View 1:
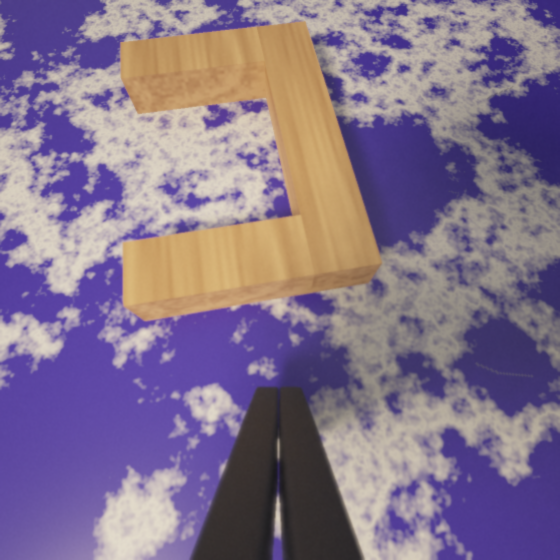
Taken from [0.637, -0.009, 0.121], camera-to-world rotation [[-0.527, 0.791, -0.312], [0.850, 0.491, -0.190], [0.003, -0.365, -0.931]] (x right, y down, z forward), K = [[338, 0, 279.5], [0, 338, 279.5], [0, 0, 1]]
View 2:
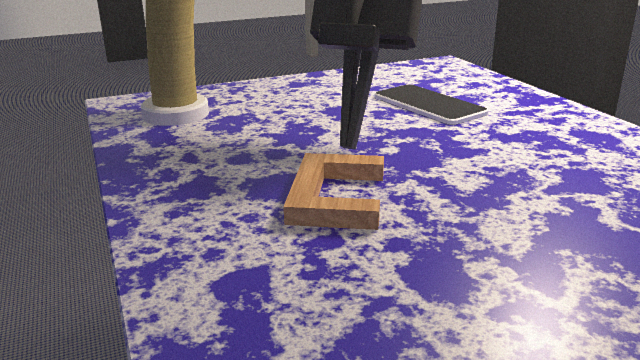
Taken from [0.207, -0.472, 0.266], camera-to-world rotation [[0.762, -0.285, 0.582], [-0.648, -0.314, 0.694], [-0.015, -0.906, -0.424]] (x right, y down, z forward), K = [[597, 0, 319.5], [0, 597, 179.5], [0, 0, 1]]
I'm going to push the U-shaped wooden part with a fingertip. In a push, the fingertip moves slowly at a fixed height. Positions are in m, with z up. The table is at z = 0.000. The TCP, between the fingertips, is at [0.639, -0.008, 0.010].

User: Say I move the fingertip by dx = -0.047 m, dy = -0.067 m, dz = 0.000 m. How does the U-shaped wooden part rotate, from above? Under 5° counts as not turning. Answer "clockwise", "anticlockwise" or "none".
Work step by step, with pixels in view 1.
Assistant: The push goes from [278, 420] to [196, 209].
In view 1, it goes mostly up.
The center of mass is at [258, 150].
The push's line passes left of the center of mass.
Pushing up, left of the center of mass, turns it clockwise.
Answer: clockwise
